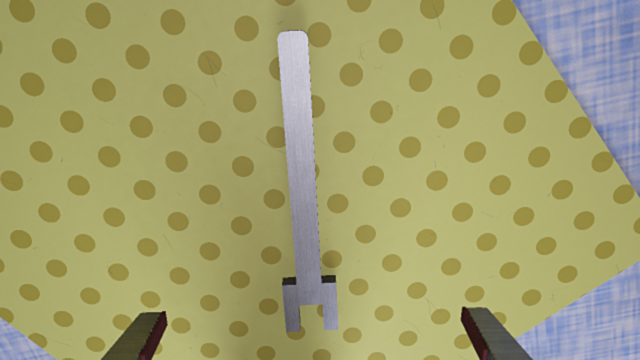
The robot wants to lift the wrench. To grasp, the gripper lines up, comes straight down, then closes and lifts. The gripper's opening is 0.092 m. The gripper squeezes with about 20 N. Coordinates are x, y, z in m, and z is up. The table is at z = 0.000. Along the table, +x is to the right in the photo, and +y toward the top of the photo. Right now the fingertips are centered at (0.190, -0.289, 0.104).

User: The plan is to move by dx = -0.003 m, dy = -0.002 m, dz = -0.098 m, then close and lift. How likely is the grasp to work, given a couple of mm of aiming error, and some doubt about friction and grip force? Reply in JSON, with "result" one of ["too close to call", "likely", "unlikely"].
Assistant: {"result": "too close to call"}

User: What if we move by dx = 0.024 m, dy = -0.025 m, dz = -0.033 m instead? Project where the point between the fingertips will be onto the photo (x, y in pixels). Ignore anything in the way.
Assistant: (375, 316)

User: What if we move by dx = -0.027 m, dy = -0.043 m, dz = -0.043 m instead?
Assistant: (252, 338)
